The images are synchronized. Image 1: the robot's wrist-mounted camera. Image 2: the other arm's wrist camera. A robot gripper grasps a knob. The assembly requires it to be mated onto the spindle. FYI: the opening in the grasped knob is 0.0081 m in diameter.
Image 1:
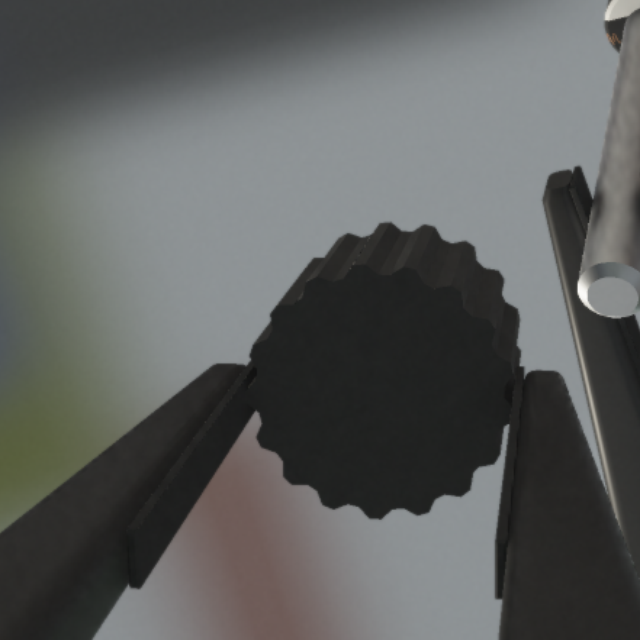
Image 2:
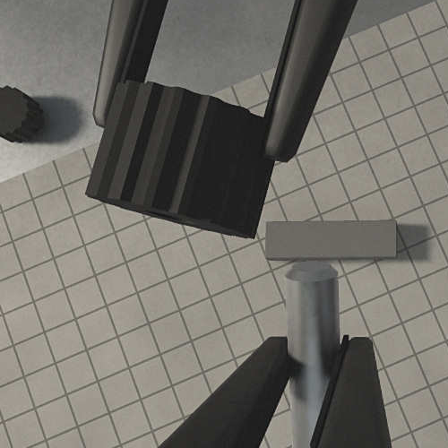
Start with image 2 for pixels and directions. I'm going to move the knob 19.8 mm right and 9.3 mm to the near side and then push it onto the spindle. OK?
Not yet. Tilt the knob's rear end 18° left and 18° to the near side, pivoting on its leading end. Then make that move, and guide it straight on.
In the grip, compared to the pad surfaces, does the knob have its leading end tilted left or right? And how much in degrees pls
0°
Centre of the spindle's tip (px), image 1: [612, 297]
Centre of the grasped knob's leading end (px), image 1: [402, 337]
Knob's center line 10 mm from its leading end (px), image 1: [389, 369]
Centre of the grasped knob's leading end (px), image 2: [172, 217]
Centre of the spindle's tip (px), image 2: [311, 266]
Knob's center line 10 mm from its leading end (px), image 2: [189, 154]
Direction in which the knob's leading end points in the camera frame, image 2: [-0.23, 0.96, -0.13]
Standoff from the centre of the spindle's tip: 6.3 mm
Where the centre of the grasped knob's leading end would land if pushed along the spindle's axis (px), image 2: [175, 257]
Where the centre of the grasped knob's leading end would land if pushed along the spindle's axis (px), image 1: [415, 299]
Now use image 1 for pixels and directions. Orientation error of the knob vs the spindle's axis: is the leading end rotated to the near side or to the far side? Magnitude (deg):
25° to the far side
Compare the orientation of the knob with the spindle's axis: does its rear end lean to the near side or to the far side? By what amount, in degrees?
25° to the near side
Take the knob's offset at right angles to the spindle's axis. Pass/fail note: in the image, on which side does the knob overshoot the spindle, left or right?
Left
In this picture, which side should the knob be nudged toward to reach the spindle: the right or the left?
It should be nudged toward the right.
